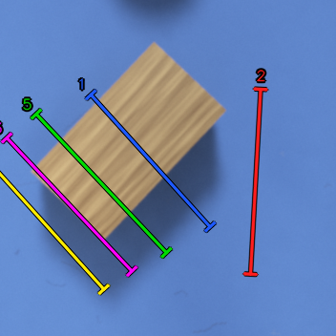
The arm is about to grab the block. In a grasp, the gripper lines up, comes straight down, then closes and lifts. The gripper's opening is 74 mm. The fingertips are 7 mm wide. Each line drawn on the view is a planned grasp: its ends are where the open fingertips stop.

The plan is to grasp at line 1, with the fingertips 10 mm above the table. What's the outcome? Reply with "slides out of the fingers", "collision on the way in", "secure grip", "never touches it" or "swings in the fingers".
secure grip
